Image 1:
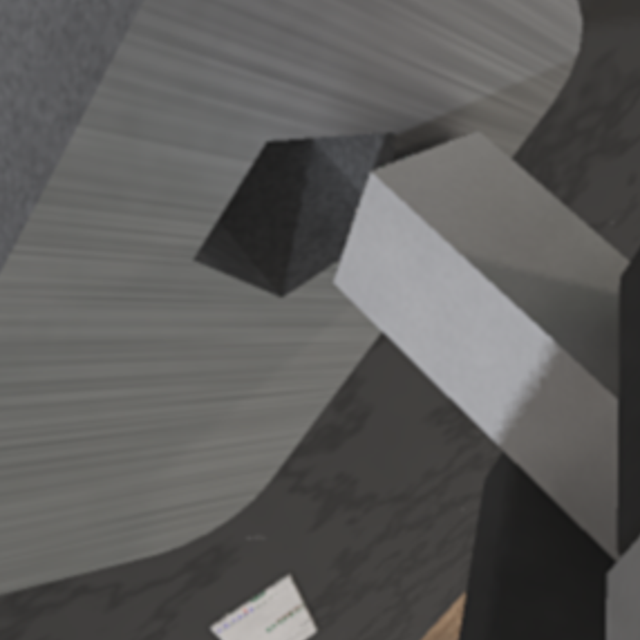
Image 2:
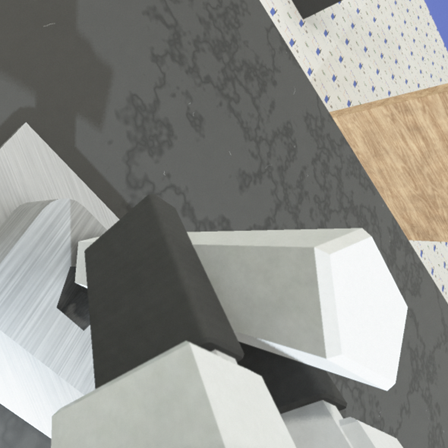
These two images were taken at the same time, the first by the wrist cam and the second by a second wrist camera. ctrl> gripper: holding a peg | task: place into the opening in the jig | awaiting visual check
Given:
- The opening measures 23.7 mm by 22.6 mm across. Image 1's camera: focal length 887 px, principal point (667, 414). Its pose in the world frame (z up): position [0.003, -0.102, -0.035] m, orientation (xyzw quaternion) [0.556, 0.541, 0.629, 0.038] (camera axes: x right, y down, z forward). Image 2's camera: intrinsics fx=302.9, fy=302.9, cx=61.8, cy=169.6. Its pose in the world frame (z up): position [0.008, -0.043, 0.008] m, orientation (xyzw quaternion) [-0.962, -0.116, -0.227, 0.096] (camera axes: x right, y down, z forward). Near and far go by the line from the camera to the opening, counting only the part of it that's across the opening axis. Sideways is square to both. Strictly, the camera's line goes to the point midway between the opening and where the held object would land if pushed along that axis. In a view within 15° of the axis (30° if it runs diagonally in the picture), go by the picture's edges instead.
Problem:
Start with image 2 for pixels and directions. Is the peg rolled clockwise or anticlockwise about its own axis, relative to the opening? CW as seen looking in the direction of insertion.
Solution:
anticlockwise
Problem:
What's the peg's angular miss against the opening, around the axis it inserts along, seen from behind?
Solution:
14 degrees counterclockwise
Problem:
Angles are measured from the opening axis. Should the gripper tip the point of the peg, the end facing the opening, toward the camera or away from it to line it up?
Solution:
Toward the camera
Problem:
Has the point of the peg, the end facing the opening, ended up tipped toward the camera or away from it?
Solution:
Away from it
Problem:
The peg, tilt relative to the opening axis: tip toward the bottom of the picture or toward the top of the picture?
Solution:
down
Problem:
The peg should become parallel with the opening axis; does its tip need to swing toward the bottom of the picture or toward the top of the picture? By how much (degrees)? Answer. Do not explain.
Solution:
up, 2 degrees
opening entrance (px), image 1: (309, 214)
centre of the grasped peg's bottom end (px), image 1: (413, 213)
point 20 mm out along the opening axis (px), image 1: (424, 350)
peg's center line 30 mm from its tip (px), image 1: (597, 383)
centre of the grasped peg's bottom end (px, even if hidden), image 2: (98, 263)
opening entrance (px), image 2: (85, 294)
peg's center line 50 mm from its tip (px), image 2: (208, 280)
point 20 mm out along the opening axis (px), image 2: (119, 309)
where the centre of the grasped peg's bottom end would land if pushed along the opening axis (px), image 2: (95, 262)
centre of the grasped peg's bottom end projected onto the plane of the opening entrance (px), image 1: (401, 200)
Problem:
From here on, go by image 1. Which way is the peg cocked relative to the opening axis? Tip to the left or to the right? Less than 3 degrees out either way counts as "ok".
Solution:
left
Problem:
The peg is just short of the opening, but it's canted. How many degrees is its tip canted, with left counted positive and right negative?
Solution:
+5°
